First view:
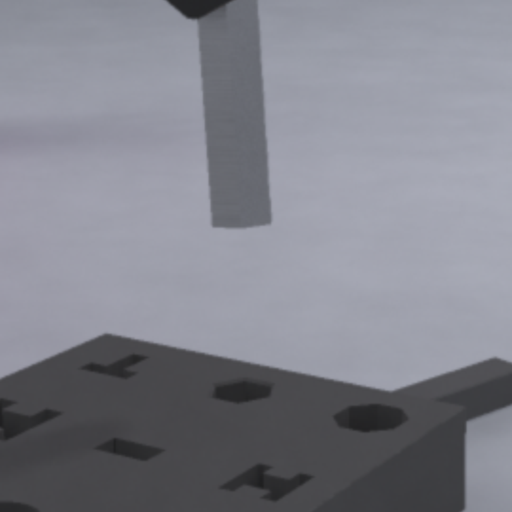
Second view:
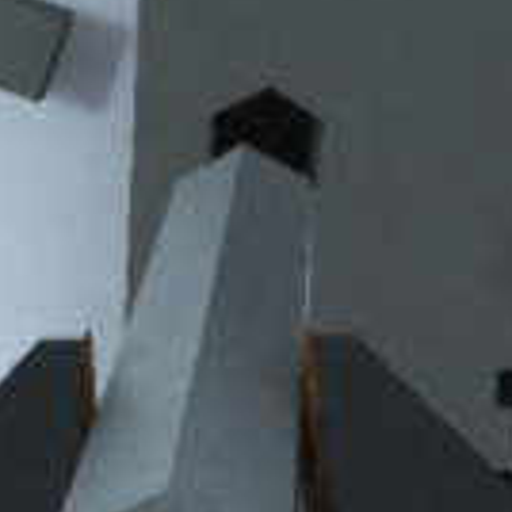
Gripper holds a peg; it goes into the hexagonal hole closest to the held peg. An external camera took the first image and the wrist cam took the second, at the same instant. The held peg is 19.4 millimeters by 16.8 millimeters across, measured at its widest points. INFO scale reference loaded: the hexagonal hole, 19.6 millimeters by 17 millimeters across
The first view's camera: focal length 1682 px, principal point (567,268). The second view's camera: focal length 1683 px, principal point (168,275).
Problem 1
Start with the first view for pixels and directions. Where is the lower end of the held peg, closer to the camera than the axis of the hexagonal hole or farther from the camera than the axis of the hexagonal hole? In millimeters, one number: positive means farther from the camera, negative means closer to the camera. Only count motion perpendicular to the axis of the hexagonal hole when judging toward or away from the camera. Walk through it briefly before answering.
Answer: Tip at (242,222), hexagonal hole at (241,390)
Gap along the axis ≈ 50.6 mm
Pushed straight in, it lands at (247,386)
Its miss has a component of 3.7 px farther from the camera
Scale that way ≈ 1.2 px/mm
Offset = 3.7 / 1.2 = 3.1 mm
=> 3.1

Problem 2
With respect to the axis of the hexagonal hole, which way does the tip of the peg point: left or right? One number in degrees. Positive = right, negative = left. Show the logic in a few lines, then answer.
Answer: Tip at (242,222)
50 mm back along its center line: (230,49)
If it were straight, that would be at (236,51)
The difference has a component of 5.8 px left
At about 3.61 px/mm, that's 5.8 / 3.61 = 1.6 mm
Its rear end leans asin(1.6 / 50) = 2° that way, so its tip points right
=> 2

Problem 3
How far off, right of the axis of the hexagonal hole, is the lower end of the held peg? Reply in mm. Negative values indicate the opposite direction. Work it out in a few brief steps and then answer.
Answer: Tip at (242,222), hexagonal hole at (241,390)
Gap along the axis ≈ 50.6 mm
Pushed straight in, it lands at (247,386)
Its miss has a component of 6.0 px right
Scale that way ≈ 3.42 px/mm
Offset = 6.0 / 3.42 = 1.8 mm
=> 1.8

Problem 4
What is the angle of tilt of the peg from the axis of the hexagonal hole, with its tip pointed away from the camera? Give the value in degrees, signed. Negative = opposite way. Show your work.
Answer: If it were straight, the peg would be seen about 75° from end-on
It's seen about 80° from end-on
Its rear end leans 80 - 75 = 5° farther from the camera, so its tip points closer to the camera
=> -5

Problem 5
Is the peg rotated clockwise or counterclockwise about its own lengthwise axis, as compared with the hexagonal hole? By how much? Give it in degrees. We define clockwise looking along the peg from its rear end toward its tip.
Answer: Counterclockwise, 4°
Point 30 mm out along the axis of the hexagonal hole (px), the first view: (238,293)
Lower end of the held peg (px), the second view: (244,218)
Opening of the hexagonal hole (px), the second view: (266,150)
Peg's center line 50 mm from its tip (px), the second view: (218,360)
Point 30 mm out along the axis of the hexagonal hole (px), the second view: (269,186)
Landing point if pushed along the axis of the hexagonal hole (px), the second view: (243,151)

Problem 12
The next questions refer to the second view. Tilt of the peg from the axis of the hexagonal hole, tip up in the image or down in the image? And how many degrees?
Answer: Up, 4°

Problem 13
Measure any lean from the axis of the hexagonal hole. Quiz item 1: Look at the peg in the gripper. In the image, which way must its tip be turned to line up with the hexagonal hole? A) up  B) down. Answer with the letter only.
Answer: B
